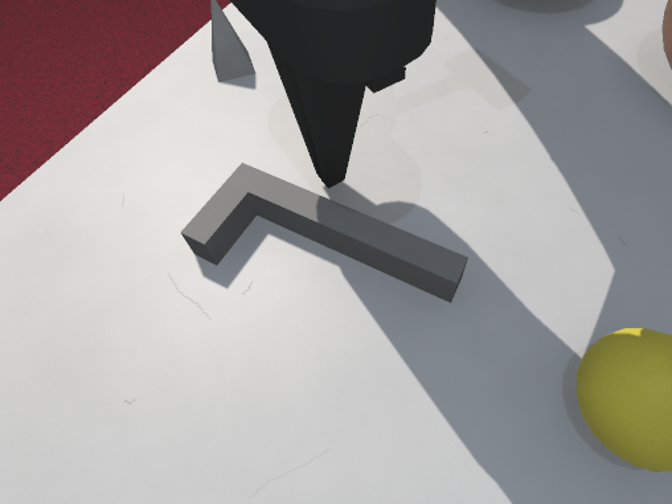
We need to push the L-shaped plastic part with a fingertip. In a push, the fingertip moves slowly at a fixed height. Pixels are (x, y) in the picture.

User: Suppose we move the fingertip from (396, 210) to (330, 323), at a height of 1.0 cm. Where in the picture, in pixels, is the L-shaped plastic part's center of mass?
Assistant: (315, 227)

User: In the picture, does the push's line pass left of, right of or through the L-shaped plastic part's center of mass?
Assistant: Right of it

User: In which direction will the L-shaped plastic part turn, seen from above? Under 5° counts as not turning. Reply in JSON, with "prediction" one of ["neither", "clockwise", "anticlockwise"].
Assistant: {"prediction": "clockwise"}
